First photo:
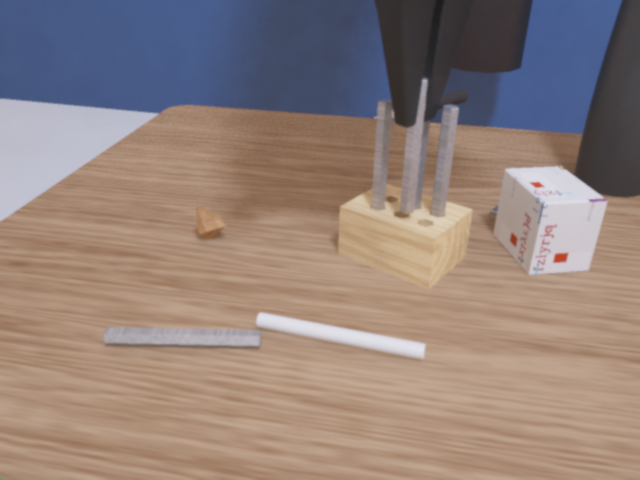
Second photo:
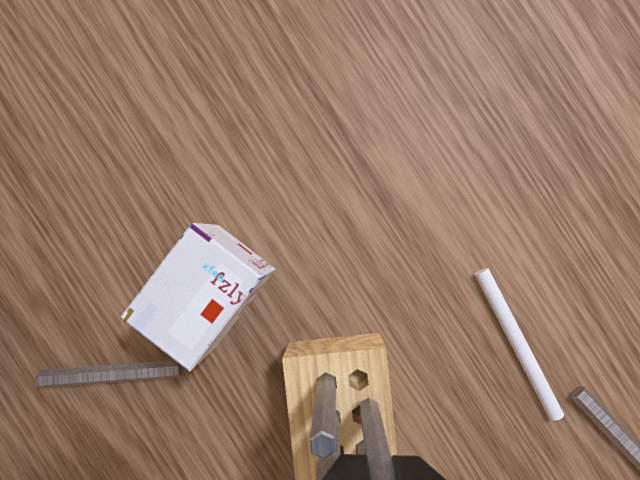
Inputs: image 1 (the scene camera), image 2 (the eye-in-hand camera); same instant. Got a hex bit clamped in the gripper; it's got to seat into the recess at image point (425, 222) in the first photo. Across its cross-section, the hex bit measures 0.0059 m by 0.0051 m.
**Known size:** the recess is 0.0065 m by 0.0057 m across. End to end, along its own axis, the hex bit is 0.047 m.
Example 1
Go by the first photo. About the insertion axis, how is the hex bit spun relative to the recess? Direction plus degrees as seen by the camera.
CW 7°

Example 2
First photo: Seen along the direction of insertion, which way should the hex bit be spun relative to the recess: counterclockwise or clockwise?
It should be spun counterclockwise.

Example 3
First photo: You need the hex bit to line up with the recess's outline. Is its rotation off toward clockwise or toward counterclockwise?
It's off toward clockwise.

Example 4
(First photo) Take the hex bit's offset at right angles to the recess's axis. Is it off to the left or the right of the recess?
left

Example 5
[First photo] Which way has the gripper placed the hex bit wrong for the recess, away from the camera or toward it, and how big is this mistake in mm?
Away from the camera, 1 mm.

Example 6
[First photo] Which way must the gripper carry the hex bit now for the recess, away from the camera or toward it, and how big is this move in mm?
Toward the camera, 1 mm.

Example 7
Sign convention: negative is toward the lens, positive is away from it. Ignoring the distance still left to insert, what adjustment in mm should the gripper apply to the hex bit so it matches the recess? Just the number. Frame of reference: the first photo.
-1
